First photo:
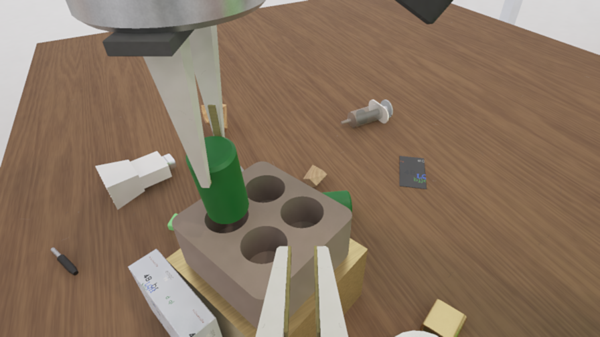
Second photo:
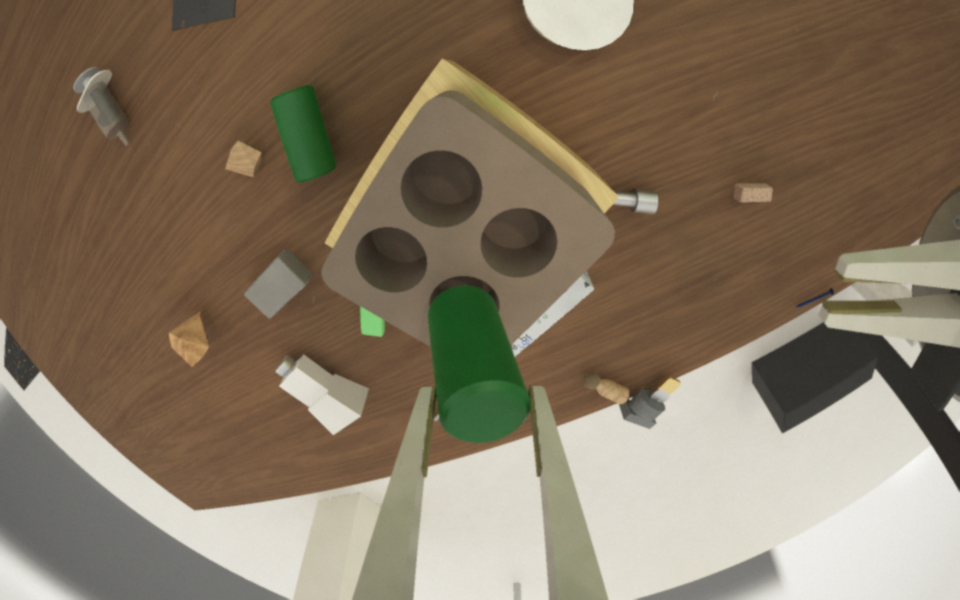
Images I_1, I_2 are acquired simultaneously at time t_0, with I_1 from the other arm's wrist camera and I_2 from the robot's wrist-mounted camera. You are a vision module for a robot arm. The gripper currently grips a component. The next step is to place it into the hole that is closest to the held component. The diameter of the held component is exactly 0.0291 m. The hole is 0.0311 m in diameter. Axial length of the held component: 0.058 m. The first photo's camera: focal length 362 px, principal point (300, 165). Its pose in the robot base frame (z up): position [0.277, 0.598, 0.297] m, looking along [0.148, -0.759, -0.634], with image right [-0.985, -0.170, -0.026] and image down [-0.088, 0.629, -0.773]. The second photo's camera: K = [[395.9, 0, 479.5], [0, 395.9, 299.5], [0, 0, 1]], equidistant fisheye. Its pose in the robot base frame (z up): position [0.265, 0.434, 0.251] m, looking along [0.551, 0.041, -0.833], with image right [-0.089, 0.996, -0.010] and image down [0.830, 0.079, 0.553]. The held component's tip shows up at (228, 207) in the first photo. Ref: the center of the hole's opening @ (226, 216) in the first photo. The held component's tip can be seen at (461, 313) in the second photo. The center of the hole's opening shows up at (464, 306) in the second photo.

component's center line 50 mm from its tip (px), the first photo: (213, 160)
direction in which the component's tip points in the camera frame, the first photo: [0.03, 0.65, 0.76]
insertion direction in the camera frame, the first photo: [0.03, 0.77, 0.63]
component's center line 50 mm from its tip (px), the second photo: (482, 400)
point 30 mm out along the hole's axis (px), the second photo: (460, 351)
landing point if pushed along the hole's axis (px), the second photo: (462, 301)
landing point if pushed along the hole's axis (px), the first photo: (230, 215)

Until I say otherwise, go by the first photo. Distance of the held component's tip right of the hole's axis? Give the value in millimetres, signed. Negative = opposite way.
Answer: +2.5

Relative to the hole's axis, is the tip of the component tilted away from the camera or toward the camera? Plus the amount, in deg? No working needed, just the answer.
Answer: away, 10 degrees

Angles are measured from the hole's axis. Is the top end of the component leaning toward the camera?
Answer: Yes

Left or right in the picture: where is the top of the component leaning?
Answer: Left

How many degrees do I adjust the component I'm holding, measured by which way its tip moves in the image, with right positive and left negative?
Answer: -3°

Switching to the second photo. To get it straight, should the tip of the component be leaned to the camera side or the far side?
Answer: Lean it 2° to the camera side.

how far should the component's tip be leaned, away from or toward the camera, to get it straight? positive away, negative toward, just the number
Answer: -2°
